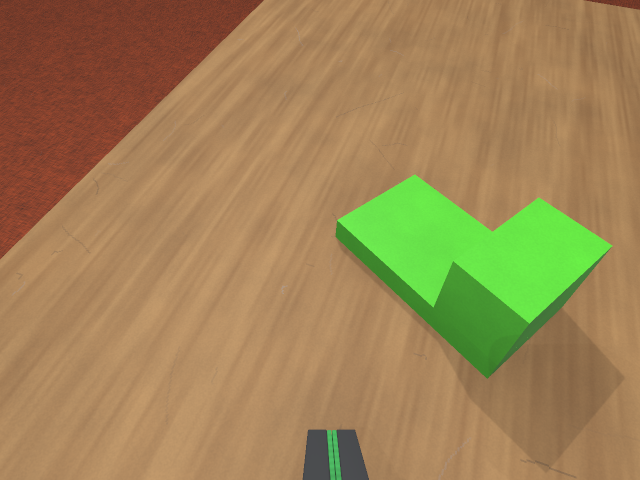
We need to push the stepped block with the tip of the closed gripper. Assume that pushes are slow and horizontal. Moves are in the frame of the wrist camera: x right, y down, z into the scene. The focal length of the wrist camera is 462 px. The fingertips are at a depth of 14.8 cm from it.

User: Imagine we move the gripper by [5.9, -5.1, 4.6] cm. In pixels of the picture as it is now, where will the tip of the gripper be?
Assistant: [468, 277]

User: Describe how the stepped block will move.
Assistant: It slides along with almost no turn.

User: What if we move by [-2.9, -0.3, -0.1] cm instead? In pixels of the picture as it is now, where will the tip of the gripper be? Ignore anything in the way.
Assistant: [238, 441]

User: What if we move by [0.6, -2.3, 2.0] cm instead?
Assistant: [347, 362]
